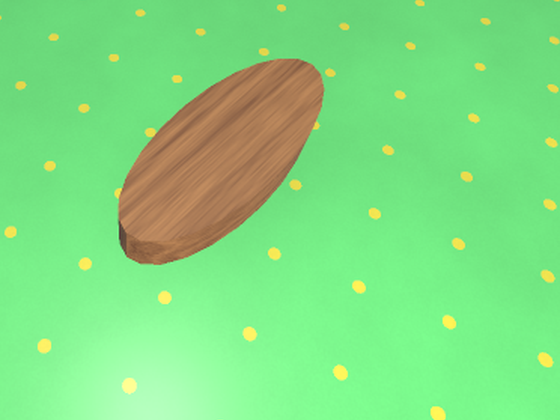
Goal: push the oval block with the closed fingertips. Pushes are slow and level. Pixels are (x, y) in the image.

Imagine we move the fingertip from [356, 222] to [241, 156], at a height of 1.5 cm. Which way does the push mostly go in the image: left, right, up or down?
left

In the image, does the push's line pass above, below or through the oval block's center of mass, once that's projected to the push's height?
Through it

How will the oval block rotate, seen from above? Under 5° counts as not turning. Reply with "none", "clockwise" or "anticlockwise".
none
